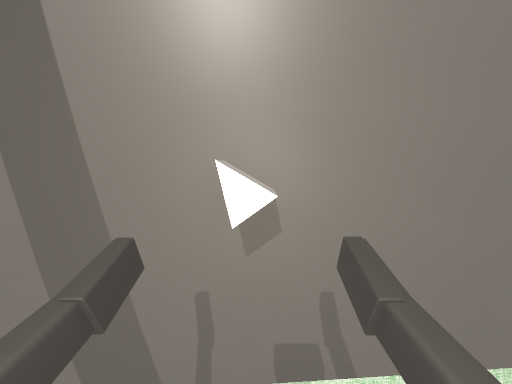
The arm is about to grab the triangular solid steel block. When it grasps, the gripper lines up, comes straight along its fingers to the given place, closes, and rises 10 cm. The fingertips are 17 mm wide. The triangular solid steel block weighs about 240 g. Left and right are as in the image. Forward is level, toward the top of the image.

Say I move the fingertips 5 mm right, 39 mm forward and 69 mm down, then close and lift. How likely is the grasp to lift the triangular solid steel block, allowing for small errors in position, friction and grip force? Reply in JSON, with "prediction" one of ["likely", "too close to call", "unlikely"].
{"prediction": "likely"}

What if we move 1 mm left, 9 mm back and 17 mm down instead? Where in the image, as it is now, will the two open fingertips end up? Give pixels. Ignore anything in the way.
(156, 257) and (325, 256)

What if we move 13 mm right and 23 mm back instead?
(169, 299) and (363, 299)

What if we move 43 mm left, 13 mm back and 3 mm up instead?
(47, 281) and (246, 281)

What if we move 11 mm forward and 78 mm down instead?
(192, 201) and (304, 201)
